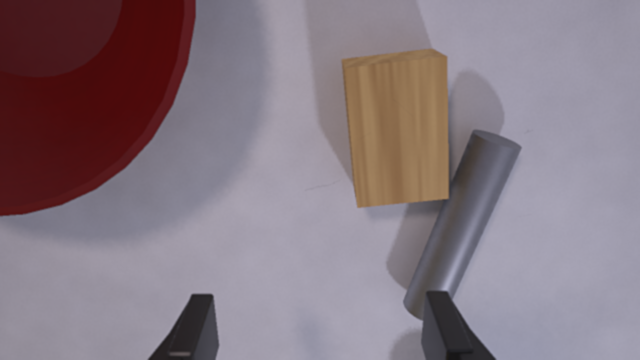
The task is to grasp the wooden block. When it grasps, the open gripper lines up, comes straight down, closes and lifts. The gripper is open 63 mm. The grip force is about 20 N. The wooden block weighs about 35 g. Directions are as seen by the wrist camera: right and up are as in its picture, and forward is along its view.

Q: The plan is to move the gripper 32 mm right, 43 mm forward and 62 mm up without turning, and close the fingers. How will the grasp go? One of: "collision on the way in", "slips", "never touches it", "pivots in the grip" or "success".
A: never touches it
